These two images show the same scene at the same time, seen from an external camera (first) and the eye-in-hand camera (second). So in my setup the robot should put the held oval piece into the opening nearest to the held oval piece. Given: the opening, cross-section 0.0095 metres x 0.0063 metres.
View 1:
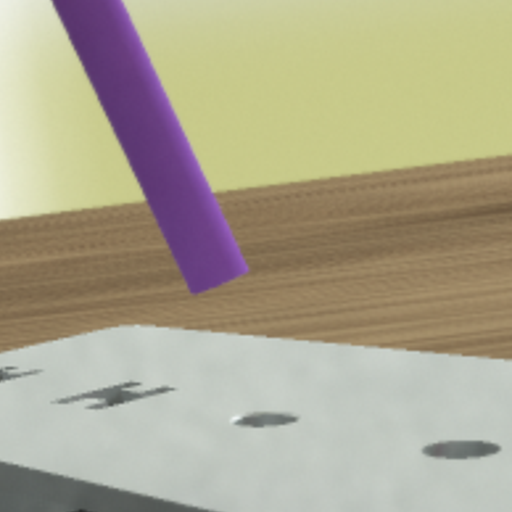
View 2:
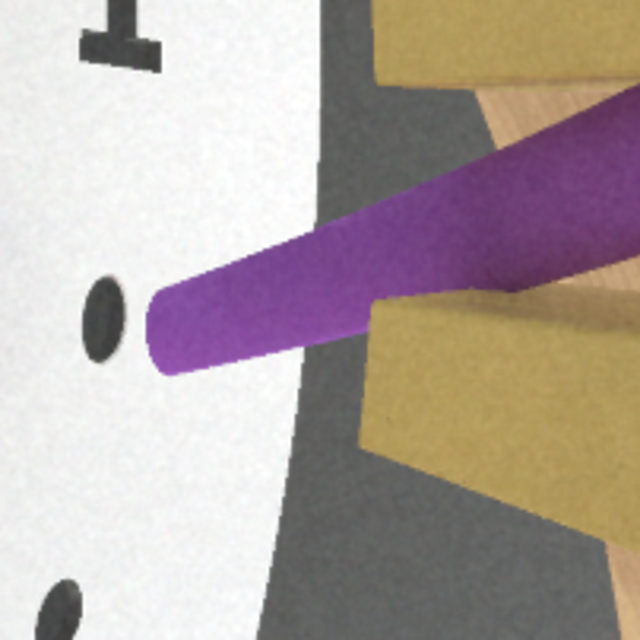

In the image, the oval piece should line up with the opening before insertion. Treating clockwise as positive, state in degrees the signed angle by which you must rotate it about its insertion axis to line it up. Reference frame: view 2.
+5.2°
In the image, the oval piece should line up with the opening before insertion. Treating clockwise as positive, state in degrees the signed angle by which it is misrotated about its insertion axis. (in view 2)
-5.2°
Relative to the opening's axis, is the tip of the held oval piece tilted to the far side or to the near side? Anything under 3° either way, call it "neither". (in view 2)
far side
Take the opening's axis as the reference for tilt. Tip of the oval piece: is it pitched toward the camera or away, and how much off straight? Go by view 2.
Away, 14.2°
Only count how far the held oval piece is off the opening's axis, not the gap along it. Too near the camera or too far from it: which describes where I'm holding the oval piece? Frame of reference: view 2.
Too near the camera.
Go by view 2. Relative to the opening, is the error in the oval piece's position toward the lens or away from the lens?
Toward the lens
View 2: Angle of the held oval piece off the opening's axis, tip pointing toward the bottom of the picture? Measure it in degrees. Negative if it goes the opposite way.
10.2
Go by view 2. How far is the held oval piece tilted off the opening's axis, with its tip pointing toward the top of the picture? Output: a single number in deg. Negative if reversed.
-10.2
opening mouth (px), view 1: (265, 418)
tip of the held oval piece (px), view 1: (219, 282)
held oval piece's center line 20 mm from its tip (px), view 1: (139, 113)
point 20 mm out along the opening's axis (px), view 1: (240, 243)
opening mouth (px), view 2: (105, 319)
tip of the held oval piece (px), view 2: (168, 331)
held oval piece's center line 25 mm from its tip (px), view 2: (289, 295)
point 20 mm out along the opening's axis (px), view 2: (214, 336)
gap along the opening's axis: 16.3 mm
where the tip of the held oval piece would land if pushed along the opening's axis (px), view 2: (81, 318)
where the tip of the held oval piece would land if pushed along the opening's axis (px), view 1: (240, 425)
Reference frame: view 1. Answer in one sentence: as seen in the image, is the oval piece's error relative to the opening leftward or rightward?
Its error is leftward.
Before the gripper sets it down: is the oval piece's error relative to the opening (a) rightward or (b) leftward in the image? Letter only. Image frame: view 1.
b
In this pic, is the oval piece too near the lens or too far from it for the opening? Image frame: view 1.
Too near
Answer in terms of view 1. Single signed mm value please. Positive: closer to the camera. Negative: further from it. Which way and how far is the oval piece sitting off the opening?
1.9
